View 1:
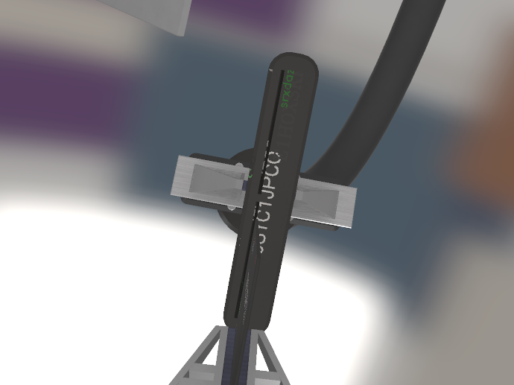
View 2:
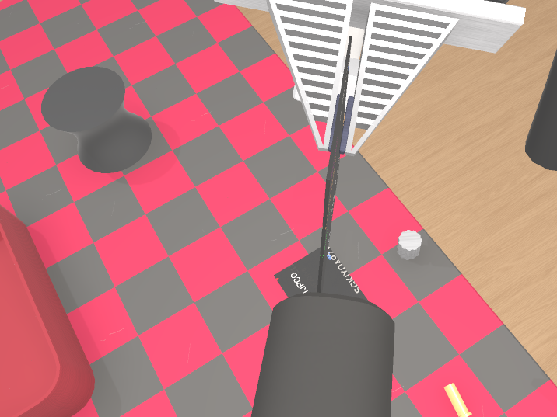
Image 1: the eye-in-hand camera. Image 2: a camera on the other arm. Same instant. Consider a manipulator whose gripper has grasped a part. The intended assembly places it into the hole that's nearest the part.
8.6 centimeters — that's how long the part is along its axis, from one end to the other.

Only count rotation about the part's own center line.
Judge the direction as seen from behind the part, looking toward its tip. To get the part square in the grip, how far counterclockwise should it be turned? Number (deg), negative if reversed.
4
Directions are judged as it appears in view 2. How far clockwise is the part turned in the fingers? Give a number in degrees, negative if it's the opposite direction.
-4
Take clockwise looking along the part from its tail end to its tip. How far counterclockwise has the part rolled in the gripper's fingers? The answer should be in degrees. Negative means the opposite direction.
-4
